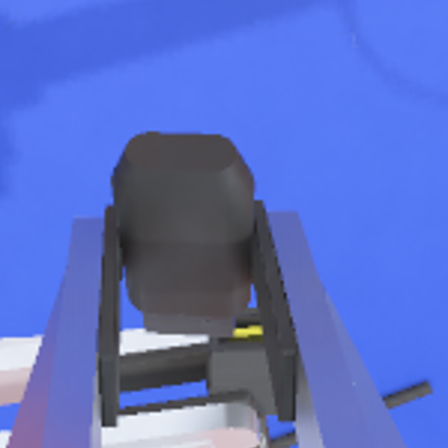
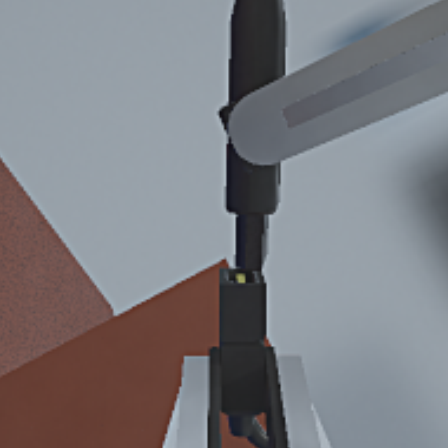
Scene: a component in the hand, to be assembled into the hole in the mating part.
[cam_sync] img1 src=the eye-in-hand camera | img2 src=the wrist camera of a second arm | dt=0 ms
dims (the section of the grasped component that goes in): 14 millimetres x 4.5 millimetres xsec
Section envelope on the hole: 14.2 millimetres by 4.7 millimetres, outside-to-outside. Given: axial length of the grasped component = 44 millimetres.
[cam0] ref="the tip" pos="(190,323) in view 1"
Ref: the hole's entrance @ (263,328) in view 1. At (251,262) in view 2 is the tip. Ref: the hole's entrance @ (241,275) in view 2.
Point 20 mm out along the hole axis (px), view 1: (272,258)
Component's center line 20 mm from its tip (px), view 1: (186,254)
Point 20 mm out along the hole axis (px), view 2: (241,163)
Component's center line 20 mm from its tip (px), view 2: (255,139)
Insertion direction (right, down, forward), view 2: [0.01, 0.98, 0.19]
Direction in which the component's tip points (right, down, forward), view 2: [-0.02, 0.97, 0.22]
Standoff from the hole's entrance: 4 mm
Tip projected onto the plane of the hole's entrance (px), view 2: (251,288)
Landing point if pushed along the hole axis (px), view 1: (190,337)

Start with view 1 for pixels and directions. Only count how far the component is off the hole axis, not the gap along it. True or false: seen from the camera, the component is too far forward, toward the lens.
True

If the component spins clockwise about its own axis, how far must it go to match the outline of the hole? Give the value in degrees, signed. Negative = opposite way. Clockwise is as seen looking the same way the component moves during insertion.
-7

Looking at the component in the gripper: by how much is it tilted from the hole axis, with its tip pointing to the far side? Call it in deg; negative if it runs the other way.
+2

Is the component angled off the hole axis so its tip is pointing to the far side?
Yes

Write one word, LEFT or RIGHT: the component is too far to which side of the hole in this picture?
LEFT

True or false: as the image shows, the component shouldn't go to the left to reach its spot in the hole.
True
